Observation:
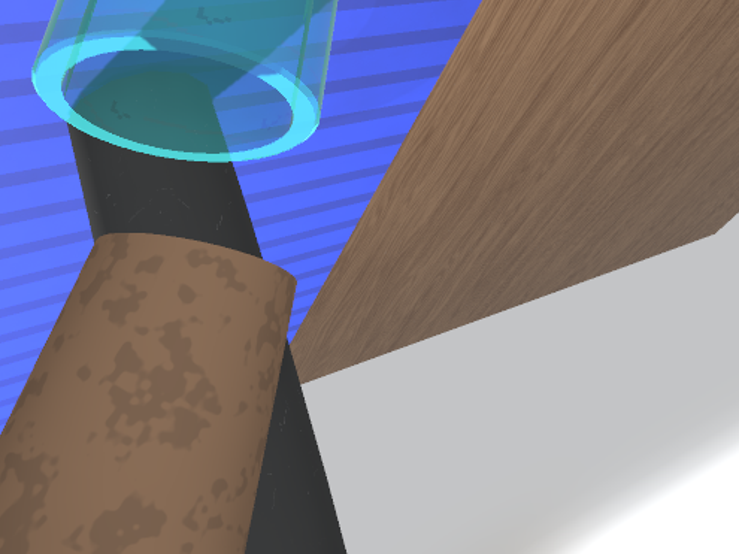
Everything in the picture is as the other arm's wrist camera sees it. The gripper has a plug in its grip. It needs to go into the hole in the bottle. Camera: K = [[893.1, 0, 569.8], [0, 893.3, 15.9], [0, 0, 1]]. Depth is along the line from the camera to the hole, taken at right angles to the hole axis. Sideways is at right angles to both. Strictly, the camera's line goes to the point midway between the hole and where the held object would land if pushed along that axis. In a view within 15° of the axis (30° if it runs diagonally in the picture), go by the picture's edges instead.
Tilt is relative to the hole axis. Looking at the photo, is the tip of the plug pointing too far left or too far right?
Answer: It's pointing too far right.
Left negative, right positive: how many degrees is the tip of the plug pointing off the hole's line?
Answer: 6°
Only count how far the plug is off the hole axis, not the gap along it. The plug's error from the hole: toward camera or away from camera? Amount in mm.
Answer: Toward camera, 3 mm.
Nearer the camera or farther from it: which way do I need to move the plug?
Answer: Farther from it.
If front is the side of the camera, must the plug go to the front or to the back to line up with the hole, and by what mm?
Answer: To the back, 3 mm.
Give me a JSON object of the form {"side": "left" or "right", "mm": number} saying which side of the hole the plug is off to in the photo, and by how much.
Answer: {"side": "right", "mm": 4}
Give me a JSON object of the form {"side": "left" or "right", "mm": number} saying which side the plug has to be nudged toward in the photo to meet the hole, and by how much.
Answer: {"side": "left", "mm": 4}
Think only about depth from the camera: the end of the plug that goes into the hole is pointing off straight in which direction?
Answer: Toward the camera
